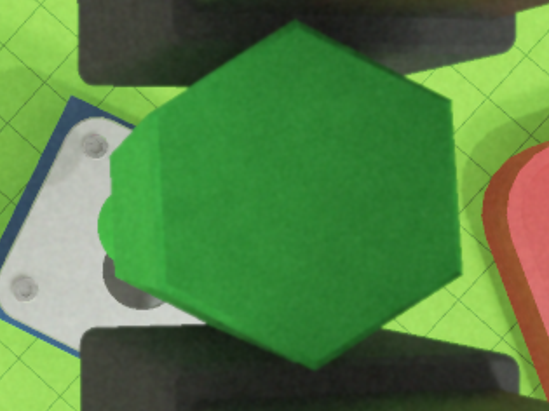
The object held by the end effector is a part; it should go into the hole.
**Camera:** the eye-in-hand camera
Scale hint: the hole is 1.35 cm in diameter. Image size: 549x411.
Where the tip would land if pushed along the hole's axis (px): (130, 226)
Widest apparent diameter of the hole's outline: 80 px
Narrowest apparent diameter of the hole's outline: 78 px

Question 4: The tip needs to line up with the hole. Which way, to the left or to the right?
Right

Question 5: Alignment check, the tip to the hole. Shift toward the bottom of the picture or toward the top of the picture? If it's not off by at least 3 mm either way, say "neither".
Down

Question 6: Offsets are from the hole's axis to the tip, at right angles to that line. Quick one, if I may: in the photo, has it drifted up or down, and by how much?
Up, 8 mm
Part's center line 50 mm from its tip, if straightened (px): (177, 225)
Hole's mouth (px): (142, 270)
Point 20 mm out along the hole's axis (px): (150, 275)

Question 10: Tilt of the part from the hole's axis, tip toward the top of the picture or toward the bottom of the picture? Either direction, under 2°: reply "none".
none

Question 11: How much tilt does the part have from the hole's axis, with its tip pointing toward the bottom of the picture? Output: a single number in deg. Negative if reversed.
1

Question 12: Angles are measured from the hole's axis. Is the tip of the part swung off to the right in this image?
No.

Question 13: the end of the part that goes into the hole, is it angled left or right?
left
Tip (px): (142, 226)
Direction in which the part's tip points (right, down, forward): [0.02, 0.05, 1.00]
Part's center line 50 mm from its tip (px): (199, 214)
